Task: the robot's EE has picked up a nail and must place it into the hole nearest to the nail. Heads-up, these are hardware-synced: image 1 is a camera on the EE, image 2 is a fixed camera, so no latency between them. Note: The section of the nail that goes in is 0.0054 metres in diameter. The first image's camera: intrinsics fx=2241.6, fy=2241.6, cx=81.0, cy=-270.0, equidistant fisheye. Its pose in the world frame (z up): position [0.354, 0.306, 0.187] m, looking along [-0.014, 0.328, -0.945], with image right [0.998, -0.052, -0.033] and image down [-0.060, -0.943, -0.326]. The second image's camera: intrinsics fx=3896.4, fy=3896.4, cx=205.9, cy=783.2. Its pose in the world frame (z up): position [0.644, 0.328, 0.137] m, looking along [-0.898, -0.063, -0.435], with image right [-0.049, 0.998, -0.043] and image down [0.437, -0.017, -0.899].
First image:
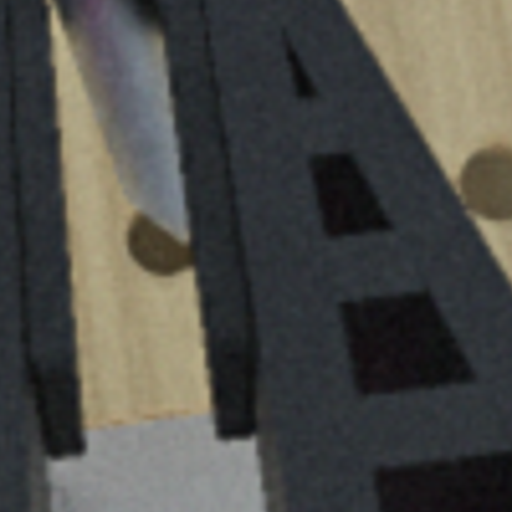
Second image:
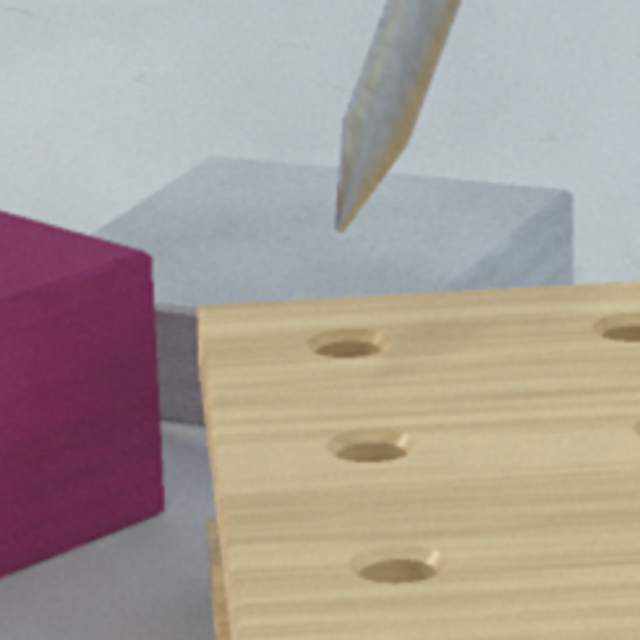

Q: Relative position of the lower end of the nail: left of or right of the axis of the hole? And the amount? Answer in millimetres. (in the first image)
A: Right, 1 mm
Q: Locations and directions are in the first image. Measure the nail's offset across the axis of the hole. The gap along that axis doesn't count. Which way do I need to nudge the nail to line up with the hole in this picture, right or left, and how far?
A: Left, 1 mm
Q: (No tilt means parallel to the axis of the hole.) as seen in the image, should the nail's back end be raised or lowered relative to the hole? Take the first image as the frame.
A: it should be lowered.
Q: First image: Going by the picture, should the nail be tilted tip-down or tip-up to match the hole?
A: tip-up
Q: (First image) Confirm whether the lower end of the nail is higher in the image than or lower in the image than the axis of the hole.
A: Lower
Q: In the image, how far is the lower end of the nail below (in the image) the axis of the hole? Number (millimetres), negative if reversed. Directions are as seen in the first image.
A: 2
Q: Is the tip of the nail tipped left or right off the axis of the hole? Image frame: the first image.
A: Right
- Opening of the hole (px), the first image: [165, 235]
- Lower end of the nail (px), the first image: [185, 236]
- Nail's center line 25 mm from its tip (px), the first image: [113, 25]
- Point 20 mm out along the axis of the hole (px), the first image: [166, 202]
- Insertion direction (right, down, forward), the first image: [0.03, 0.33, 0.94]
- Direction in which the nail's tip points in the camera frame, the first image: [0.19, 0.64, 0.74]
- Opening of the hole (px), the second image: [371, 445]
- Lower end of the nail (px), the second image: [338, 230]
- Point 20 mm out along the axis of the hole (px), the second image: [365, 201]
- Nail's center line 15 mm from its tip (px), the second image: [407, 45]
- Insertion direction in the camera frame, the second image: [0.04, 0.90, 0.44]
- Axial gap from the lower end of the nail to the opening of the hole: 18 mm
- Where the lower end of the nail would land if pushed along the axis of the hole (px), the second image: [345, 451]
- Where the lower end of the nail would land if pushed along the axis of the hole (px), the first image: [182, 263]
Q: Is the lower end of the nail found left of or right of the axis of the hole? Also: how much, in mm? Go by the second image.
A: Left, 2 mm
